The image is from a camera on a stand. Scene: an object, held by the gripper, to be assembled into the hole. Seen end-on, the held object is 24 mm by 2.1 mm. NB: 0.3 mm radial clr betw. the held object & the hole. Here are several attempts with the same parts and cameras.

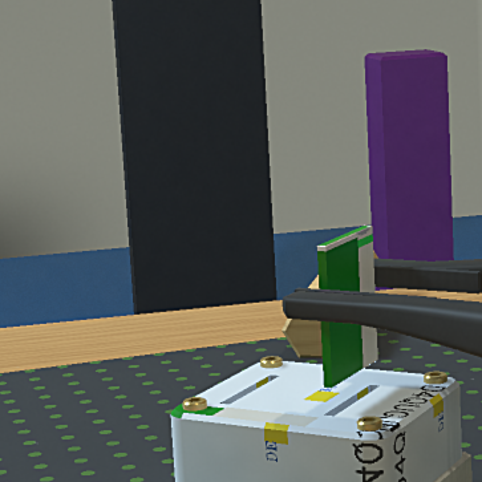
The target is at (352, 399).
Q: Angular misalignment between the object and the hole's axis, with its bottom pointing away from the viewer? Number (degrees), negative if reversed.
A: 0.0
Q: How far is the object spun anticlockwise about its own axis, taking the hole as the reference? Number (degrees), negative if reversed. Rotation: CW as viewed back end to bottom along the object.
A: 0.0
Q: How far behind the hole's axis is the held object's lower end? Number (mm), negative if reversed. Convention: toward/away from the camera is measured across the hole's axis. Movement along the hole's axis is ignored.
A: 0

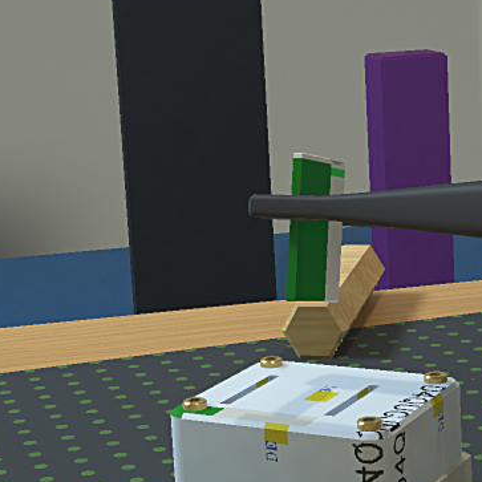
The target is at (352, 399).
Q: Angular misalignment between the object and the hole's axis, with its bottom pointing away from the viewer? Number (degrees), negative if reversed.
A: -12.2
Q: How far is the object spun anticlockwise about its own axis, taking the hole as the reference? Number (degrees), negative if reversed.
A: 3.1
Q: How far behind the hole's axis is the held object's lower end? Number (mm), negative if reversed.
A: -6

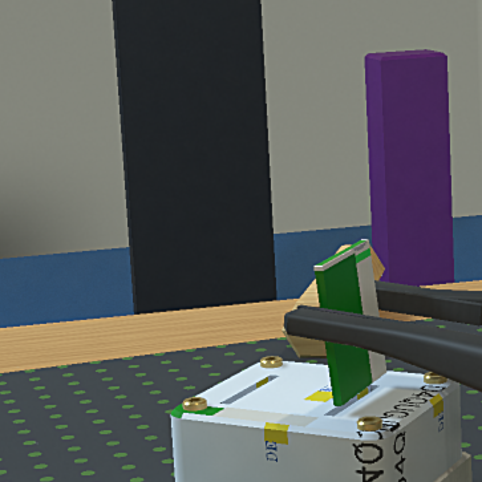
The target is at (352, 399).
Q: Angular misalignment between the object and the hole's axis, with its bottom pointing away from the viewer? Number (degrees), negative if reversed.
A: 0.3
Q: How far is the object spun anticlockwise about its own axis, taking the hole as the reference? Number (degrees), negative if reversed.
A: 0.0
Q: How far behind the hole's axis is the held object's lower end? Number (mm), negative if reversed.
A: -1

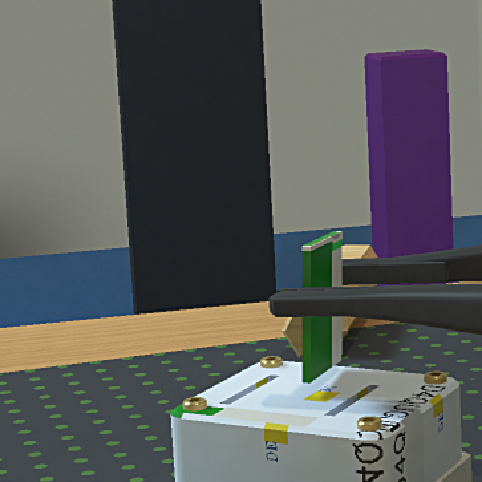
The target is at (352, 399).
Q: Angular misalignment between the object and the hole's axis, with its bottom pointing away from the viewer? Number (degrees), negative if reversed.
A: -2.2
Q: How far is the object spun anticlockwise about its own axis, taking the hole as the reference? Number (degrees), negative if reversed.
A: 8.8
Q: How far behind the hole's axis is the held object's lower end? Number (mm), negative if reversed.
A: 14

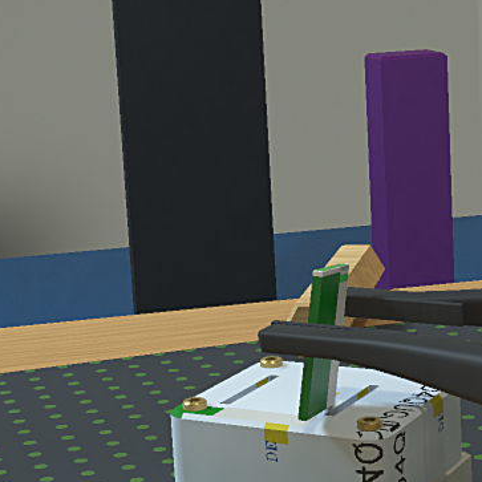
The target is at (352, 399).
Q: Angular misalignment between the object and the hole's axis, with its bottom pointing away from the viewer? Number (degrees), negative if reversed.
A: -6.7
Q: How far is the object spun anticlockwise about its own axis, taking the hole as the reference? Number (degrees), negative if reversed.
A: 12.0
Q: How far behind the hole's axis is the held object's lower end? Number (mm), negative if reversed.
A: -14

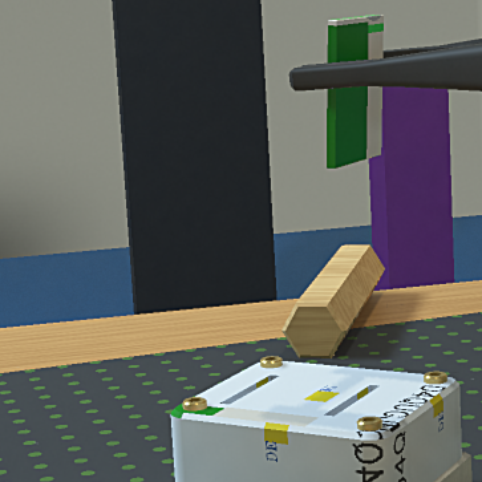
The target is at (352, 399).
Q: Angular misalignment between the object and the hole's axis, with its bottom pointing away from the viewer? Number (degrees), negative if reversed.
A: 0.3
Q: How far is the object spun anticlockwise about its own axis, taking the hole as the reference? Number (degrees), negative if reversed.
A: 0.0
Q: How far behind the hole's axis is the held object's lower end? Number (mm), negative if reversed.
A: 3

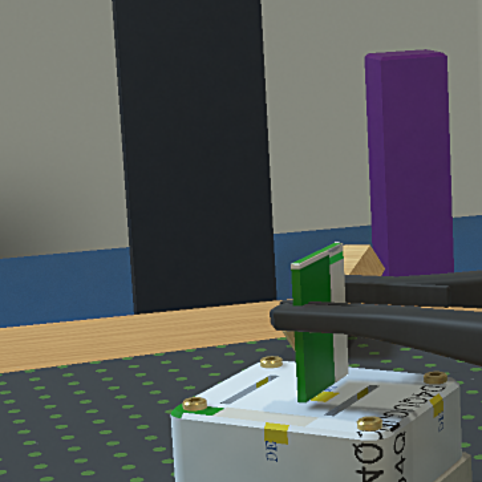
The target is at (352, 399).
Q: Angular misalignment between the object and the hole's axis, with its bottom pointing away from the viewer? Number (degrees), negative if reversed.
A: 0.0
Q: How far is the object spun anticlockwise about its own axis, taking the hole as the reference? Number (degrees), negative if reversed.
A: 2.4
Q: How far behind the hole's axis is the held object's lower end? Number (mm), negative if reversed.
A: 5

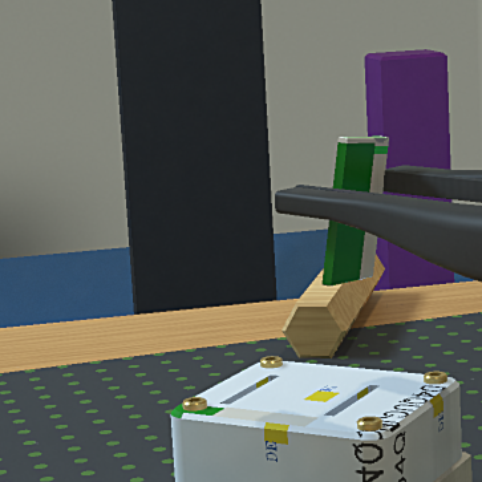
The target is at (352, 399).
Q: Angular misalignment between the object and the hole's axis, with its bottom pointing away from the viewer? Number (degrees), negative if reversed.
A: -4.4
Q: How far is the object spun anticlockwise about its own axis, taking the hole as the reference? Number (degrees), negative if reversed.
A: 2.5
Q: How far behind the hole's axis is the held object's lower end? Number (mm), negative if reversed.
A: -5
